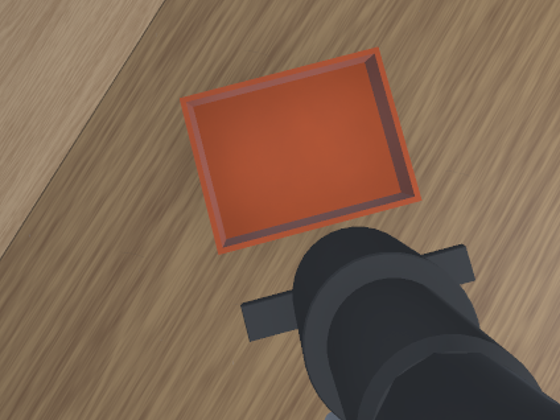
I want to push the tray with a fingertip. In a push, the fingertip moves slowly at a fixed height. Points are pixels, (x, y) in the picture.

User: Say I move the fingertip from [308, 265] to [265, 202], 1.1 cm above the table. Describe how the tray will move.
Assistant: It slides, and turns clockwise by about 15° (seen from above).
